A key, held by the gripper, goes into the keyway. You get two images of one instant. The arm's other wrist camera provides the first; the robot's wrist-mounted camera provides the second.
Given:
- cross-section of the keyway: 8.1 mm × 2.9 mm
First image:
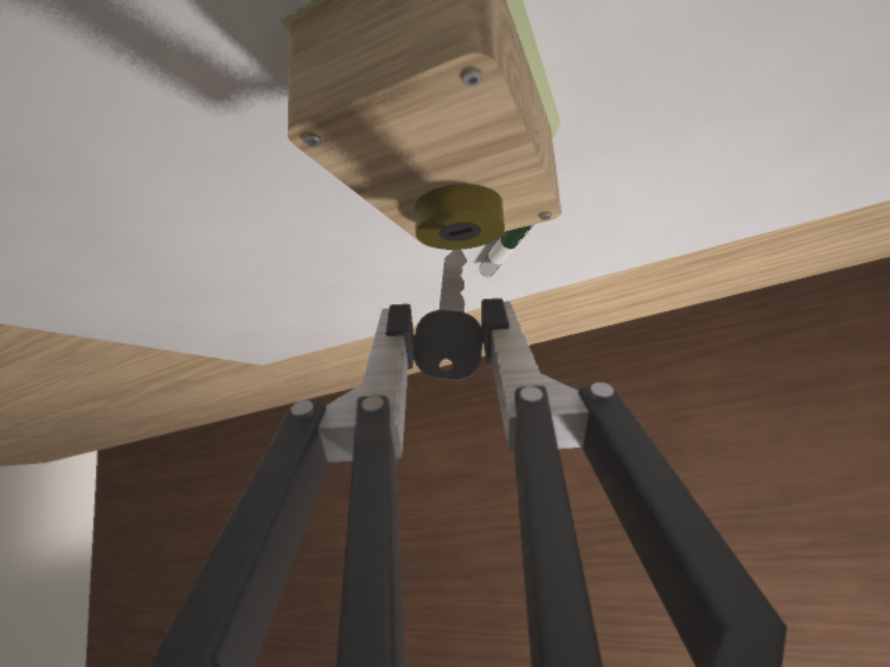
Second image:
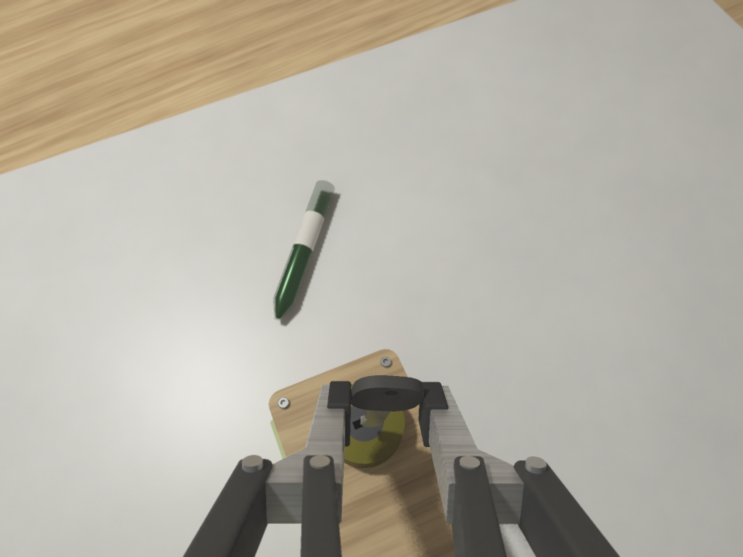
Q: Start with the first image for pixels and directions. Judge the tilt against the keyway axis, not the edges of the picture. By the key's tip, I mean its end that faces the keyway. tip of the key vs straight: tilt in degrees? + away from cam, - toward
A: -3°
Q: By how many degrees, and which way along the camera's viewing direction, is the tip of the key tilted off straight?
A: 3° toward the camera
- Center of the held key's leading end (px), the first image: [457, 251]
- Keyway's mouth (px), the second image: [364, 421]
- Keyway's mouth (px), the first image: [460, 232]
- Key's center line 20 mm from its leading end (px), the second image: [380, 404]
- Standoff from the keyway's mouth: 7.5 mm
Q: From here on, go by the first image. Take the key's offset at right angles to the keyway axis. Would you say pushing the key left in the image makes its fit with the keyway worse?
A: Yes
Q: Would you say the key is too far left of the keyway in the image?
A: Yes
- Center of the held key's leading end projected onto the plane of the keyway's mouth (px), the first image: [456, 229]
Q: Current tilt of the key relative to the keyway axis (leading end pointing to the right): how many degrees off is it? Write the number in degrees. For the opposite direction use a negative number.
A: +9
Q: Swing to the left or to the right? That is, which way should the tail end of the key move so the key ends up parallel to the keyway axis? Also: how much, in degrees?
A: 9° right
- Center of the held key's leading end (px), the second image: [368, 423]
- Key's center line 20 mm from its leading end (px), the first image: [451, 313]
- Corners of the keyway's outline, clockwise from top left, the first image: [446, 233], [470, 227], [473, 230], [450, 236]
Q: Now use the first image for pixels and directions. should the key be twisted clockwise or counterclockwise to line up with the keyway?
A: counterclockwise
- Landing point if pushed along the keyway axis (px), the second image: [367, 428]
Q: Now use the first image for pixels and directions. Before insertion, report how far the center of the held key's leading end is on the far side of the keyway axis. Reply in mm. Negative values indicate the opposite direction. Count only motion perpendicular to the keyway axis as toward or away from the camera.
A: -2.4
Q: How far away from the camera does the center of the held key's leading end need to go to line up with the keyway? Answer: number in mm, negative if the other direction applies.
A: +2.4
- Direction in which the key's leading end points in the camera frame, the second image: [-0.19, 0.51, 0.84]
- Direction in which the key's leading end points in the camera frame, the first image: [0.10, -0.98, 0.17]
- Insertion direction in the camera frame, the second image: [-0.03, 0.47, 0.88]
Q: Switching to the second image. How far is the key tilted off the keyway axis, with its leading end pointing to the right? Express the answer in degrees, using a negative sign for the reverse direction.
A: -9
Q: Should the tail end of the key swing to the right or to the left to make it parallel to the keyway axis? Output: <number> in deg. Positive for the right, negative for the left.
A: -9
